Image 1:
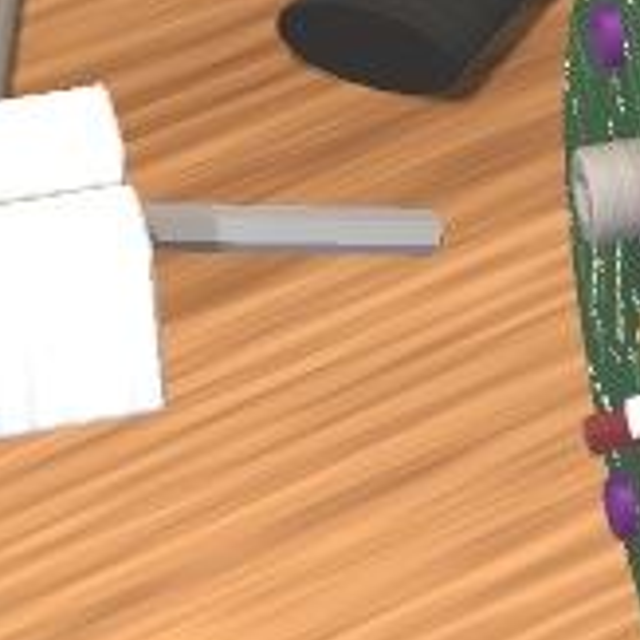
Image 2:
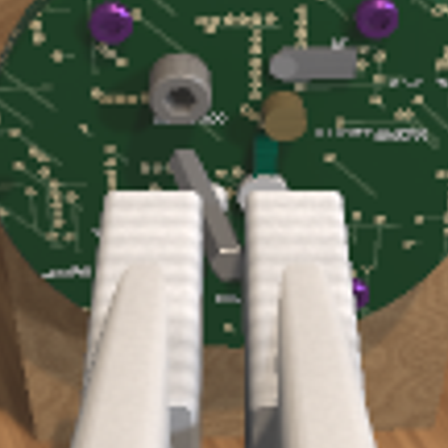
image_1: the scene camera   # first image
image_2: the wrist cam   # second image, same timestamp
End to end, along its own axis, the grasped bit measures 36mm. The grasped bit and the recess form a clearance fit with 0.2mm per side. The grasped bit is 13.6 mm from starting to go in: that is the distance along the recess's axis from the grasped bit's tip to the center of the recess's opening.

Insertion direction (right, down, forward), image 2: [-0.04, -0.67, 0.74]

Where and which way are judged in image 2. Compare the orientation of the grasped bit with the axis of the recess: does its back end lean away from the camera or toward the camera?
Toward

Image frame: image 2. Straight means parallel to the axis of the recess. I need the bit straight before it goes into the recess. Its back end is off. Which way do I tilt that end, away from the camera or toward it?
Away from the camera.
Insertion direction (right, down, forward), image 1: [0.94, -0.16, 0.31]

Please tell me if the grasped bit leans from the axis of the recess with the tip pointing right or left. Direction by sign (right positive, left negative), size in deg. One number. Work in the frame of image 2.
-7
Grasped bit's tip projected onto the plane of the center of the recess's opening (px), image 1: (583, 204)
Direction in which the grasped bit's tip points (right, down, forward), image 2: [-0.16, -0.39, 0.91]
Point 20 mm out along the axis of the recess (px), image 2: (182, 187)
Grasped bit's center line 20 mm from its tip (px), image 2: (206, 212)
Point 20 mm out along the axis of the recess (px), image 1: (362, 238)
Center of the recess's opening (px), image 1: (582, 198)

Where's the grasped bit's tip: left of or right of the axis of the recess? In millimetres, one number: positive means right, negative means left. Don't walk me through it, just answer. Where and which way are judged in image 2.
0.3

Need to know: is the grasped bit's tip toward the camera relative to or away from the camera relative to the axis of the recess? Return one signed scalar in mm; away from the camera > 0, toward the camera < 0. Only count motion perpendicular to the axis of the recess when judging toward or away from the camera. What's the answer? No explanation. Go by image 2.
0.6

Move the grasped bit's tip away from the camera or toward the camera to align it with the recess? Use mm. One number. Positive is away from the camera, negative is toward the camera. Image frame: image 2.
-0.6
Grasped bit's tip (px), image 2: (183, 161)
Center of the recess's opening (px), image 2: (180, 101)
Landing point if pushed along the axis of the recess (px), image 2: (182, 104)
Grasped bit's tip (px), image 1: (434, 232)

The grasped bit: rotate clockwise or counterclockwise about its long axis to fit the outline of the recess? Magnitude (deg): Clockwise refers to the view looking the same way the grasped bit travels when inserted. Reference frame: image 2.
Unclear from this view: somewhere between 18 degrees clockwise and 14 degrees counterclockwise. I'd look again from closer, or from another side.

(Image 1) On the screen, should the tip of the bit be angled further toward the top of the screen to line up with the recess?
Yes

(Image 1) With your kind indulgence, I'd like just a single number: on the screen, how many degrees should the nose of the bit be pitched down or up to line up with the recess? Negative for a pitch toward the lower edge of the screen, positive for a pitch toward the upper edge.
+10°
